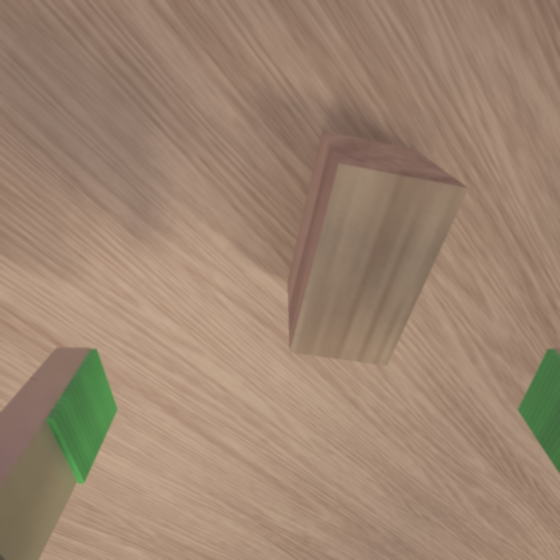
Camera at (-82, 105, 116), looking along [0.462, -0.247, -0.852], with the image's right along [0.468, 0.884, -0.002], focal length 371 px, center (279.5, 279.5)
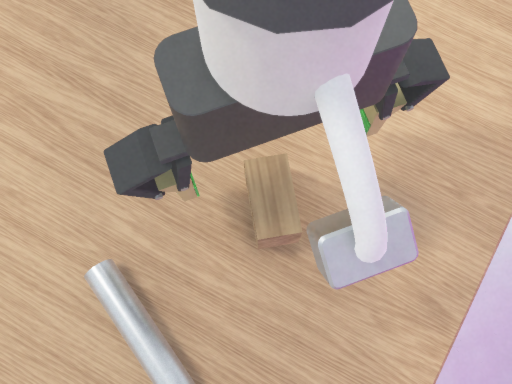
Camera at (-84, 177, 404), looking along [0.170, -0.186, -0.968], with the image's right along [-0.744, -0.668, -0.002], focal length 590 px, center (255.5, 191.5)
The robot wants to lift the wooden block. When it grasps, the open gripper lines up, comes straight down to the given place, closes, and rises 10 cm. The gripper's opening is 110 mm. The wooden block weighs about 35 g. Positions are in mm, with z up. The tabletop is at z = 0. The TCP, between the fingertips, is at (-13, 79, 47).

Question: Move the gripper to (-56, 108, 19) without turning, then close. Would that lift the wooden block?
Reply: Yes.

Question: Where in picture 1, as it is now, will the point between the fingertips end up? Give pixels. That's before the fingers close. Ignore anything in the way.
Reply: (342, 153)

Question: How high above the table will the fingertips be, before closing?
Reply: 19 mm

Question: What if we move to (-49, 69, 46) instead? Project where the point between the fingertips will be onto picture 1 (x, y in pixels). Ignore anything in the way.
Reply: (211, 290)

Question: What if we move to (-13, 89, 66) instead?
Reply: (369, 430)

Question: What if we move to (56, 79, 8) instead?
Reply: (377, 412)

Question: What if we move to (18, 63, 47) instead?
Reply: (313, 461)
